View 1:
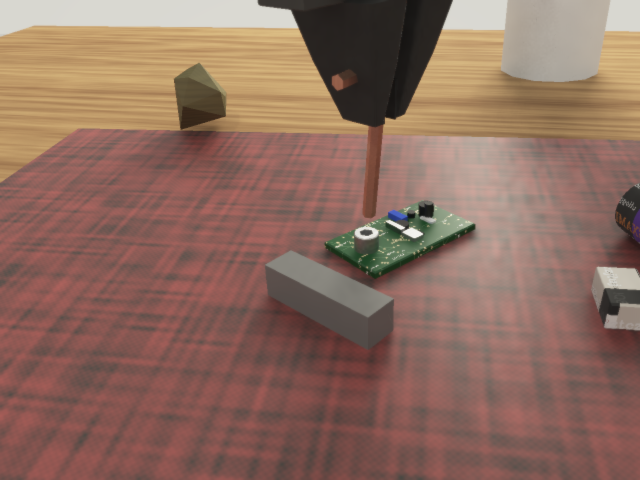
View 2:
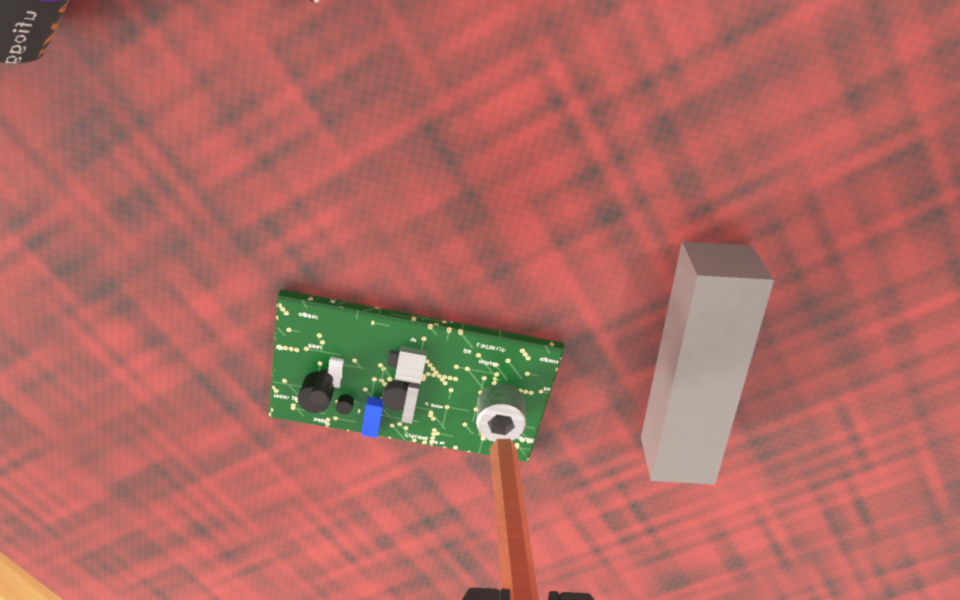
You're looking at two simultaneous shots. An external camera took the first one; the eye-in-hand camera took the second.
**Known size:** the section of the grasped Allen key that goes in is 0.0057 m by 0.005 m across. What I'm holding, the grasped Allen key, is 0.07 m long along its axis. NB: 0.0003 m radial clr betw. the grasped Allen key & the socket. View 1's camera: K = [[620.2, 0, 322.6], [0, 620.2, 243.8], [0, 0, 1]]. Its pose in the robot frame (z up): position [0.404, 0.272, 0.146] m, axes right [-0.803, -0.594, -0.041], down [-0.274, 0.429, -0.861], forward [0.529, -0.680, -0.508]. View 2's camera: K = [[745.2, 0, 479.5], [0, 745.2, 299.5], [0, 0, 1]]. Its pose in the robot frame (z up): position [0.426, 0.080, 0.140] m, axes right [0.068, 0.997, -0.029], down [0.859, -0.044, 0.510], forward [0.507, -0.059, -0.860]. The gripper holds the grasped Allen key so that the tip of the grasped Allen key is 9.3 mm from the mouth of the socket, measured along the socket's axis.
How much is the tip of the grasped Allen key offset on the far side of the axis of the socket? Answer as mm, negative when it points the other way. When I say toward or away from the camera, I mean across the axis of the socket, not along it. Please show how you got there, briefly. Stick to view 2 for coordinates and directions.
View 2: leading end at (503, 447), socket at (501, 424)
View 1: leading end at (368, 215), socket at (366, 232)
Let g be the gap along the axis, d the offset away from view 2's camera, and s the offset to the right in view 2
s ≈ 0.4 mm
In view 2 it looks 4.7 mm out along the axis: 0.65 g + 0.76 d = 4.7
In view 1 it looks 1.1 mm across the axis (right is positive): -0.8 d - 0.59 s = 1.1
Solving: g = 9.2 mm, d = -1.7 mm
Answer: -1.7
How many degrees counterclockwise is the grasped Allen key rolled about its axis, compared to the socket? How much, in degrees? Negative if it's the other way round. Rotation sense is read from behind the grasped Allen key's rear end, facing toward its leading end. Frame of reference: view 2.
9
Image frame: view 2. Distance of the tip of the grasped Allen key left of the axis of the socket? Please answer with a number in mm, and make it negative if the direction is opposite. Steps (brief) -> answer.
Leading end at (503, 447), socket at (501, 424)
Gap along the axis ≈ 9.3 mm
Pushed straight in, it lands at (503, 419)
Its miss has a component of 1.9 px right
Scale that way ≈ 4.51 px/mm
Offset = 1.9 / 4.51 = 0.4 mm
Answer: -0.4
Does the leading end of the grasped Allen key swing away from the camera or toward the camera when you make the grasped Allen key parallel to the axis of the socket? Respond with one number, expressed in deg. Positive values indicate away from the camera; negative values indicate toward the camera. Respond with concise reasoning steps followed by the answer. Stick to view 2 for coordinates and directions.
If it were straight, the grasped Allen key would be seen about 42° from end-on
It's seen about 34° from end-on
Its rear end leans 42 - 34 = 8° toward the camera, so its leading end points away from the camera
Answer: -8
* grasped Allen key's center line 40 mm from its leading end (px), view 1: (375, 131)
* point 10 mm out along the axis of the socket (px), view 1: (366, 212)
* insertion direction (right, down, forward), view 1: [0.04, 0.86, 0.51]
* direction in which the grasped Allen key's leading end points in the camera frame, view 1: [-0.02, 0.78, 0.62]
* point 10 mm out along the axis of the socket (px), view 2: (501, 455)
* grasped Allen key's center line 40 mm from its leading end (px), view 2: (519, 589)
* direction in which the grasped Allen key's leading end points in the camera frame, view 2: [-0.04, -0.39, 0.92]
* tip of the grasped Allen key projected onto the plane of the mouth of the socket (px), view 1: (368, 234)
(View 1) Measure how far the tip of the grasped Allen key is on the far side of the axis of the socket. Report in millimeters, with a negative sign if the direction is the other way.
-1.3
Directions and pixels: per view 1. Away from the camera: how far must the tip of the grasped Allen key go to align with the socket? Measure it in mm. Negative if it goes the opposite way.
1.3
